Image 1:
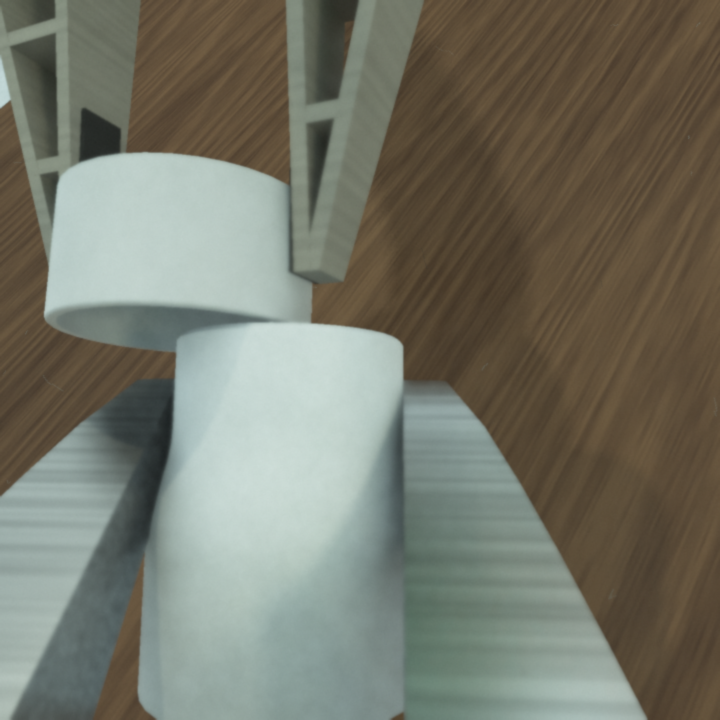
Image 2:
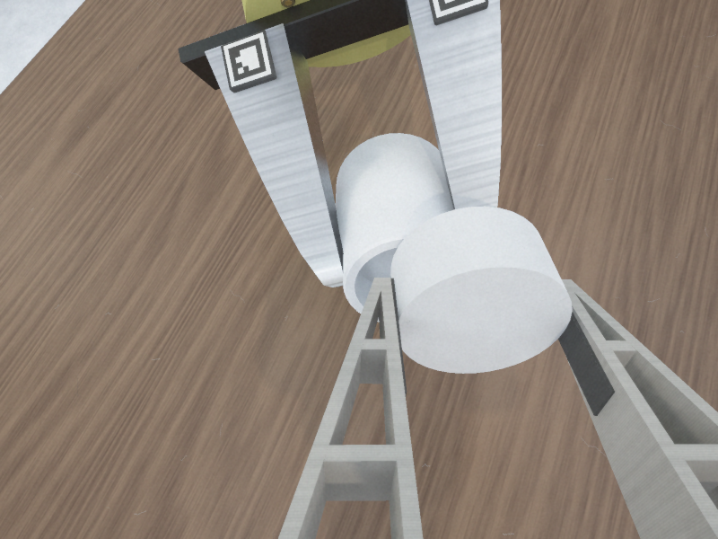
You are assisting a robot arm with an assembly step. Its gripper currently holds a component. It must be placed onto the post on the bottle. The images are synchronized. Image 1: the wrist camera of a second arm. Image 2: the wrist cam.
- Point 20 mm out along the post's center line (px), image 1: (294,238)
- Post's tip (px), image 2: (406,286)
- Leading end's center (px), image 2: (465,266)
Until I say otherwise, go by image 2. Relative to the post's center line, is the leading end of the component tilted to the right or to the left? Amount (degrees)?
1 degree right
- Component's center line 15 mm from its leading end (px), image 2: (475,303)
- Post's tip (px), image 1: (292,342)
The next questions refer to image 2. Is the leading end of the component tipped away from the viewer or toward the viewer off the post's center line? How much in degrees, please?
2 degrees toward
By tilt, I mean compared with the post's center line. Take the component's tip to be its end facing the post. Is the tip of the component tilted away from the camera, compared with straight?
No
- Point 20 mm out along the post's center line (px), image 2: (413,334)
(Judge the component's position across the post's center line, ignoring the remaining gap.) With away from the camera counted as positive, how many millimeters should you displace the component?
4.5 mm
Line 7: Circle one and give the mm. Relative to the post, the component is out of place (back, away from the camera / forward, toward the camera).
Forward, toward the camera, 4.5 mm
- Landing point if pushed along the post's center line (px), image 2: (464,264)
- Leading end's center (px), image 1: (183,333)
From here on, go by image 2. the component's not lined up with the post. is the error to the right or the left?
to the right
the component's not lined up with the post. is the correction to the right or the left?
to the left
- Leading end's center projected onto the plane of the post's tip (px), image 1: (183,338)
